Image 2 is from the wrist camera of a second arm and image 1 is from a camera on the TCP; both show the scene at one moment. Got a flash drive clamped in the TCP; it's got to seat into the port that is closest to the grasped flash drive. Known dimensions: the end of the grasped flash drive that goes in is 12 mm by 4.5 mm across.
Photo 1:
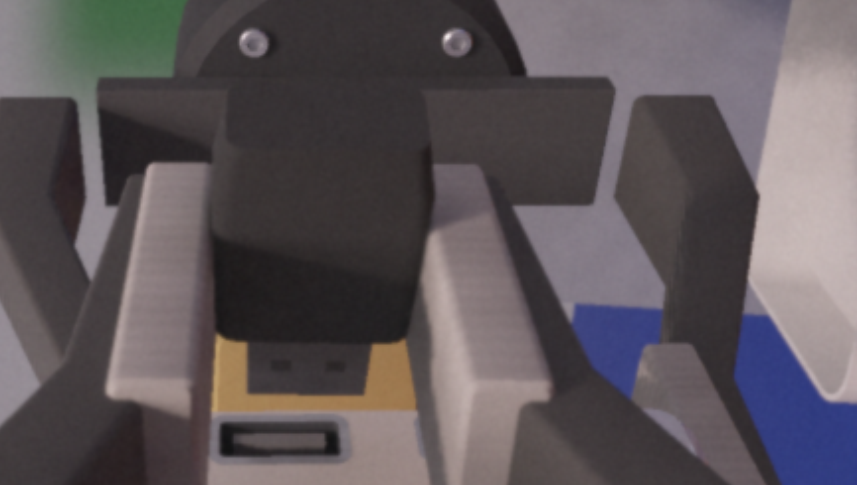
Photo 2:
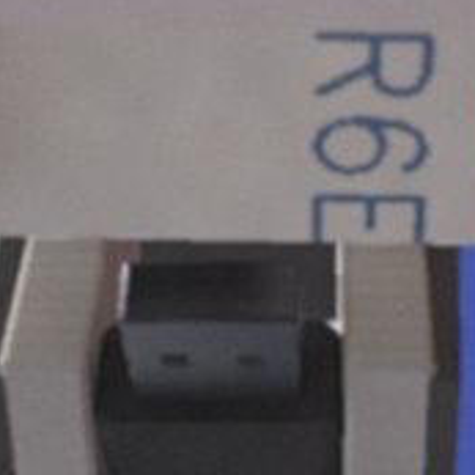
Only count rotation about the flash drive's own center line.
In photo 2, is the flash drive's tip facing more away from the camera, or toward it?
toward
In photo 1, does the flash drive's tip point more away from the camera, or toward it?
away
